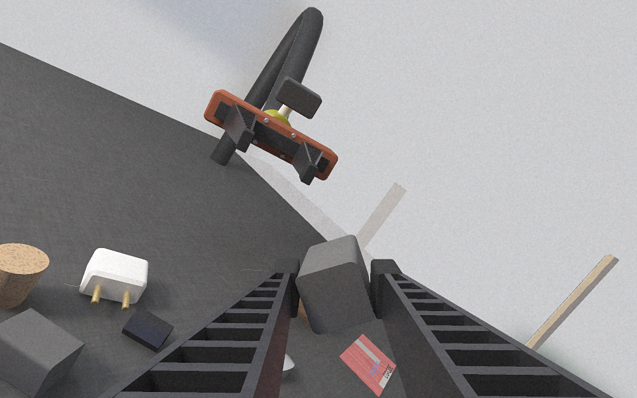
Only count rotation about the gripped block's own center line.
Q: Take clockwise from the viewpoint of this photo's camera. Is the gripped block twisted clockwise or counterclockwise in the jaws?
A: counterclockwise
